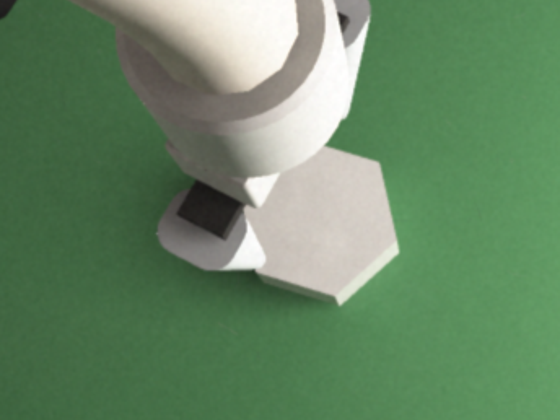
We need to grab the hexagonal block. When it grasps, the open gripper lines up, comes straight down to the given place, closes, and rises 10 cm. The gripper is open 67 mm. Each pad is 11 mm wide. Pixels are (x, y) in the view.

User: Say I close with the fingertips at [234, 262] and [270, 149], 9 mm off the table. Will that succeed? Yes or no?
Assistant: No
